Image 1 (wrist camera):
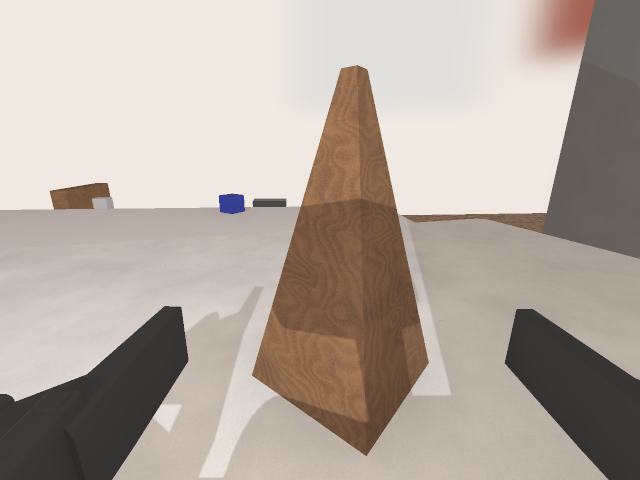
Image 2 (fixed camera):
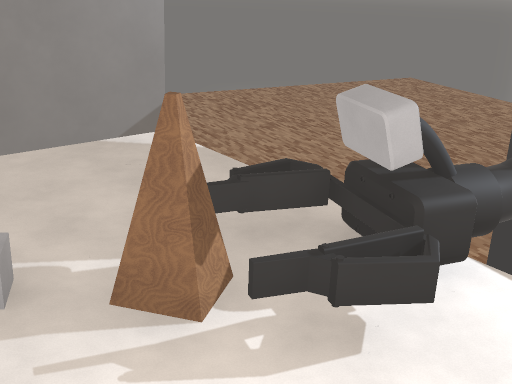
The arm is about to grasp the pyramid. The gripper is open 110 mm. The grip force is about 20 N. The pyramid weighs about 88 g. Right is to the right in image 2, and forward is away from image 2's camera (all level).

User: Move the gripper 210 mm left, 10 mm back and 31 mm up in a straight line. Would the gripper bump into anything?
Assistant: Yes.
